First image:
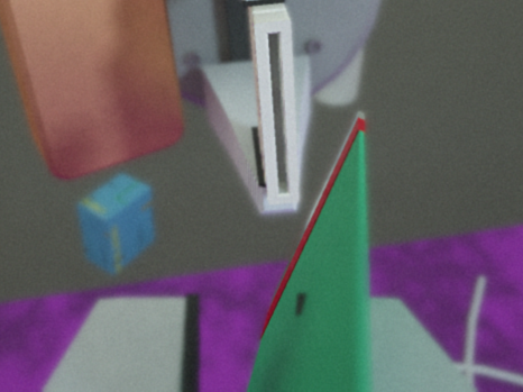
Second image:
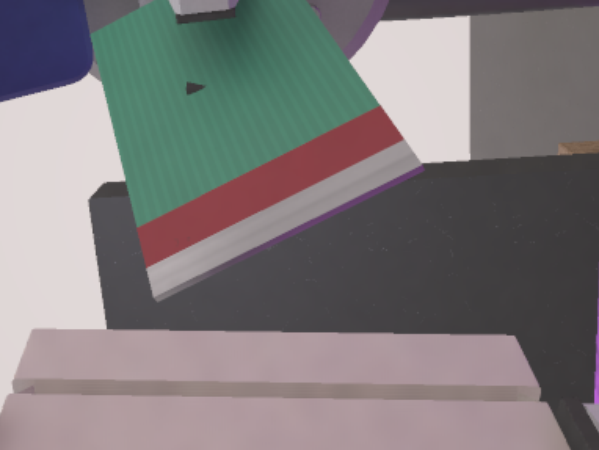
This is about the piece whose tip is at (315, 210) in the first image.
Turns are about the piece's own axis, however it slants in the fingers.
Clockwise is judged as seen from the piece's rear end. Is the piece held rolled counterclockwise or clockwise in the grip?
clockwise
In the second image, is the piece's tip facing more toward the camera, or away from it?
toward
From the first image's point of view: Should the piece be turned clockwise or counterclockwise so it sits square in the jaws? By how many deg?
counterclockwise, 20°
